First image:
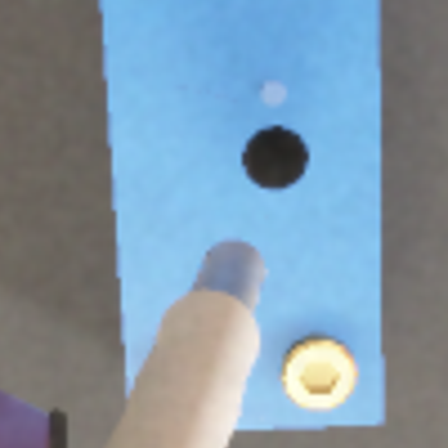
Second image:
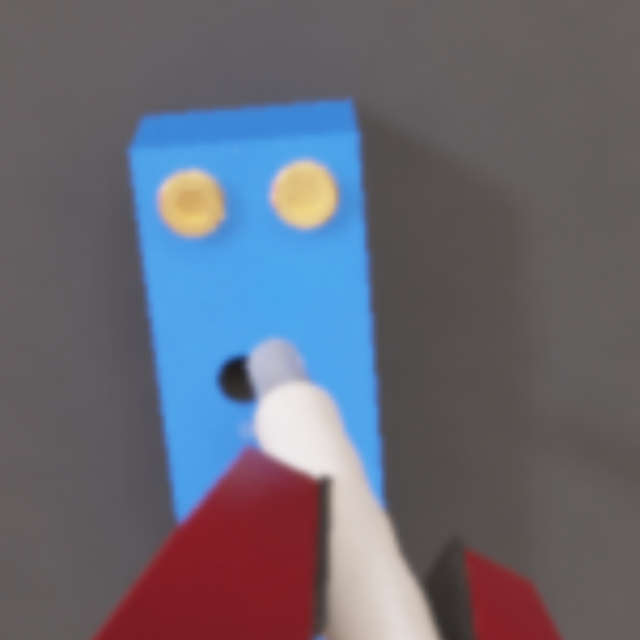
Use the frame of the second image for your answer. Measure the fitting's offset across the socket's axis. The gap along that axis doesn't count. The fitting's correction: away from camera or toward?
Away from the camera.

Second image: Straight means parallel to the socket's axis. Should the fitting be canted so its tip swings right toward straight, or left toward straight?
Right

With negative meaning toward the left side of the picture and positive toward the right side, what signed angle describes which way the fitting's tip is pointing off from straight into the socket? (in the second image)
-8°

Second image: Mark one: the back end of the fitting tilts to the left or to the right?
right

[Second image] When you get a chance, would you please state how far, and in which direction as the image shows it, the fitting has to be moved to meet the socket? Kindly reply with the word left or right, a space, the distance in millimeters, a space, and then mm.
left 3.1 mm

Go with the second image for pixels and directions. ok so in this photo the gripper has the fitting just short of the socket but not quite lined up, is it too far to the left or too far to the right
too far to the right
